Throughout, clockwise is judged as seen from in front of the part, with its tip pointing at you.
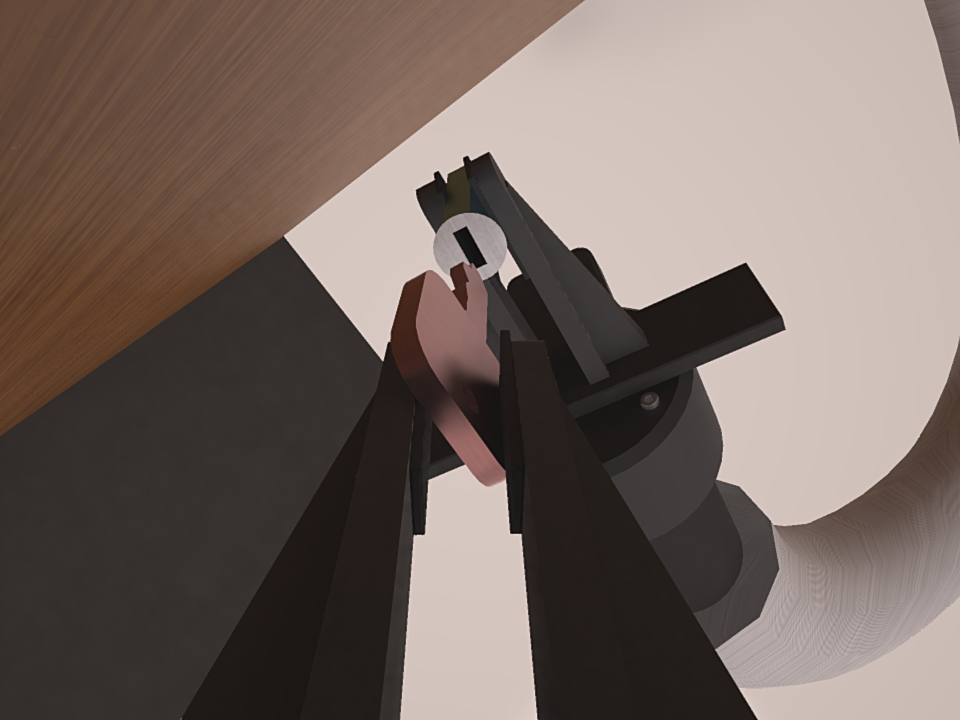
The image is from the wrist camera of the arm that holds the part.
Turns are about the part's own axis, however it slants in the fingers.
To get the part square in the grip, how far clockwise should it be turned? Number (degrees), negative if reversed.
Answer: -31
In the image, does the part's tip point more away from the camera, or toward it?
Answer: away
